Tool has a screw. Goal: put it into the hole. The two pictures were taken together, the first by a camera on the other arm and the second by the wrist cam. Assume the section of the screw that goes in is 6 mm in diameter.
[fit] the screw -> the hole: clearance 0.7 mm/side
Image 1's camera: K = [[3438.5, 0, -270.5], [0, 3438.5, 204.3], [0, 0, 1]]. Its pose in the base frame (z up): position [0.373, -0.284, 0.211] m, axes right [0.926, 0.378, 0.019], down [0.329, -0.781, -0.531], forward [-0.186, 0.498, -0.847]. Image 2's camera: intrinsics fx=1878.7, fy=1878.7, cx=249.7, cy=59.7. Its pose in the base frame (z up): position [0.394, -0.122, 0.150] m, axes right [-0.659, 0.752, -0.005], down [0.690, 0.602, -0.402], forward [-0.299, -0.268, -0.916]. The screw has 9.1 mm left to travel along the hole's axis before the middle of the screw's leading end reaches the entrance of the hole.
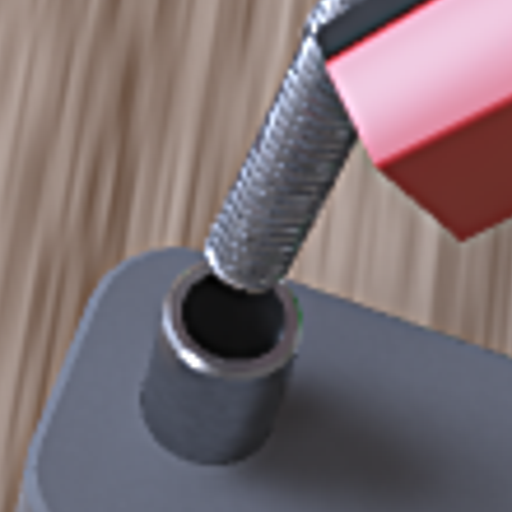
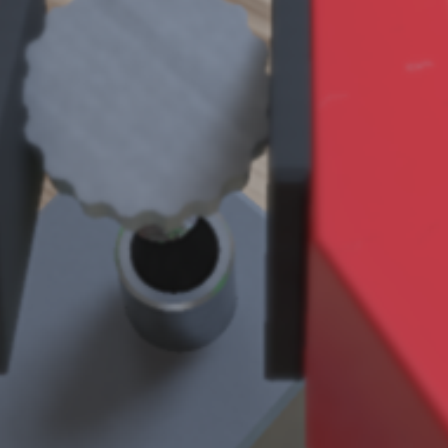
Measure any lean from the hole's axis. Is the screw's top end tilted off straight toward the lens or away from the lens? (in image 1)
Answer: Away from the lens, 7 degrees.
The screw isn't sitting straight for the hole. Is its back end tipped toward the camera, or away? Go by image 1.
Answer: Away
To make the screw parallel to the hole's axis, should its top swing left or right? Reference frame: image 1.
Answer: Left
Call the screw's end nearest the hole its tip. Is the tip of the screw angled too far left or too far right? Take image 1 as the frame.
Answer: Too far left
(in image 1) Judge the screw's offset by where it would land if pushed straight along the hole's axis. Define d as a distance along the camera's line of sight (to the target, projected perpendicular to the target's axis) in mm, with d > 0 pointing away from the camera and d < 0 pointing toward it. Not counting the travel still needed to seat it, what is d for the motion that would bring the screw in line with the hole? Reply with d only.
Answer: 1
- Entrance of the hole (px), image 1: (233, 315)
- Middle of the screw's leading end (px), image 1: (246, 257)
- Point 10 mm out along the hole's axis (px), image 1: (254, 240)
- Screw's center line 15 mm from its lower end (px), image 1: (315, 120)
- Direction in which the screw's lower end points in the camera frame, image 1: [-0.17, 0.59, 0.79]
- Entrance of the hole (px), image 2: (174, 250)
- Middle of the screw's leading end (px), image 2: (161, 204)
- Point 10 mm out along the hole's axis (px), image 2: (169, 209)
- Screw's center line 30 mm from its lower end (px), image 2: (151, 125)
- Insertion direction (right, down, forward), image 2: [0.00, 0.40, 0.92]
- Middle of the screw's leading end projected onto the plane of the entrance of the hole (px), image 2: (167, 241)
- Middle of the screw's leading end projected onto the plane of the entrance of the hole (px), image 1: (227, 325)
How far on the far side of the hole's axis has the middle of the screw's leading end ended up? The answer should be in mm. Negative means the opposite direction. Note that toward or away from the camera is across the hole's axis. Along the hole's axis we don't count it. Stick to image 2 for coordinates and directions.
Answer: +1
